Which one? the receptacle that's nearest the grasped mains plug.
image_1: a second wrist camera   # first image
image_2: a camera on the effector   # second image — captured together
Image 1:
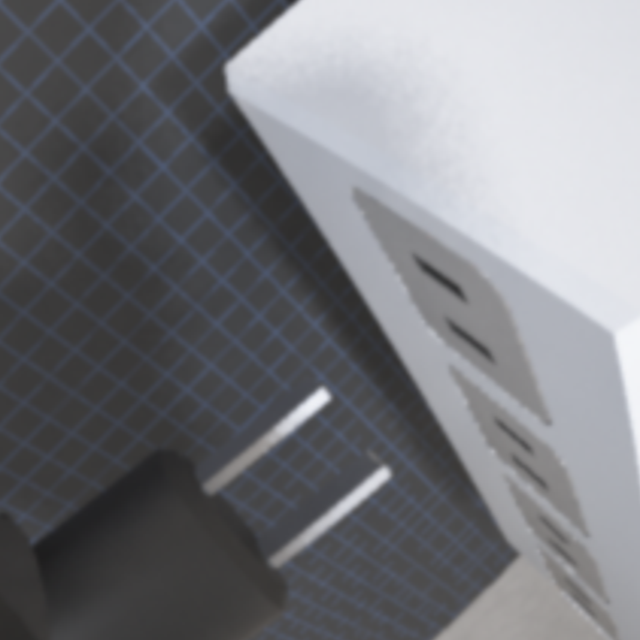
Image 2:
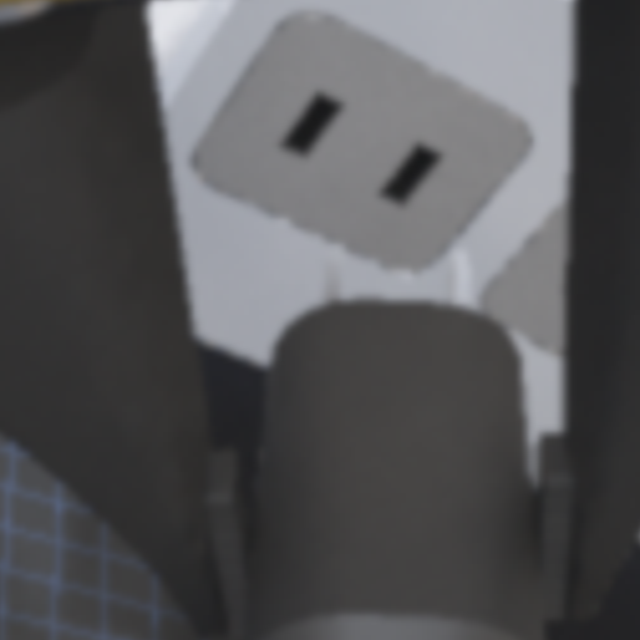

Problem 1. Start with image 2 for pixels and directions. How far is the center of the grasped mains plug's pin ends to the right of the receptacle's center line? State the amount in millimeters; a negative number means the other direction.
2.8
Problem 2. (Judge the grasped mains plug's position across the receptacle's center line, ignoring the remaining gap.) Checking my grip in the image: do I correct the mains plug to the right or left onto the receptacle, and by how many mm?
Left, 2.8 mm
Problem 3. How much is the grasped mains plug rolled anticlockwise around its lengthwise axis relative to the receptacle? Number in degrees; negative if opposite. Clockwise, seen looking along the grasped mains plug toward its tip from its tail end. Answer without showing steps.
29.7
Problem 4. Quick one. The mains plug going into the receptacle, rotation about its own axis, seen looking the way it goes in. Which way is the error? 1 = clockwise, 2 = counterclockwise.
2
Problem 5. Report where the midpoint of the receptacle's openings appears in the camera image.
x=361, y=150
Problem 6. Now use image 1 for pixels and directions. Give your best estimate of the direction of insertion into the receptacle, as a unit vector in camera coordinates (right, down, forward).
[0.74, -0.67, -0.02]
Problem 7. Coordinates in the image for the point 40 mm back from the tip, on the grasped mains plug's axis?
x=87, y=628
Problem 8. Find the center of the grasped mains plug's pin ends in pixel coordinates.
x=351, y=423
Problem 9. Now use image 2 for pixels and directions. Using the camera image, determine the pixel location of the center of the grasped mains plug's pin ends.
x=395, y=269
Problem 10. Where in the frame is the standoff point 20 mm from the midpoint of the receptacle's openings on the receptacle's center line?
x=366, y=250
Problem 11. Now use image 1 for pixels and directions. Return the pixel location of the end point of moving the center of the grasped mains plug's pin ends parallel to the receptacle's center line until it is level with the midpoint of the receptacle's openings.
x=455, y=324
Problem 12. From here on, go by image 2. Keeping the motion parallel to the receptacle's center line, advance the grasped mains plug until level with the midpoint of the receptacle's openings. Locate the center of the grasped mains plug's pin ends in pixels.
x=389, y=183
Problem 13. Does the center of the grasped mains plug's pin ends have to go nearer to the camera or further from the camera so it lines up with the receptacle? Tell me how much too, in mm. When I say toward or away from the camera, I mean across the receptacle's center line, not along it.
Nearer, 4.7 mm
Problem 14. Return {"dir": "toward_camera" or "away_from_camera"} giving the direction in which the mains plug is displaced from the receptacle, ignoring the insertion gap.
{"dir": "away_from_camera"}
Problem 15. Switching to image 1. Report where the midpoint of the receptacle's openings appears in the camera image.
x=455, y=310
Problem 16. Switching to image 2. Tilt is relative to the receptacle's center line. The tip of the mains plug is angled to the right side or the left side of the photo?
It is angled to the right side.
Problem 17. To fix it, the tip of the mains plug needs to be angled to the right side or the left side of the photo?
It needs to be angled to the left side.
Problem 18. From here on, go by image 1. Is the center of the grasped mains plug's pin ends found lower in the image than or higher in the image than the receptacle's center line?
Lower
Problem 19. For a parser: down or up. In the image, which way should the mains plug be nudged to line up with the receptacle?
up
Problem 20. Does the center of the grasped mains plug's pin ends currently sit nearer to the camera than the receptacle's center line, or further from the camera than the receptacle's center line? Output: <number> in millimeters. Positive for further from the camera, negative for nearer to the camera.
5.3
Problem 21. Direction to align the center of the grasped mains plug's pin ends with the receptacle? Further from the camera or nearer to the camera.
Nearer
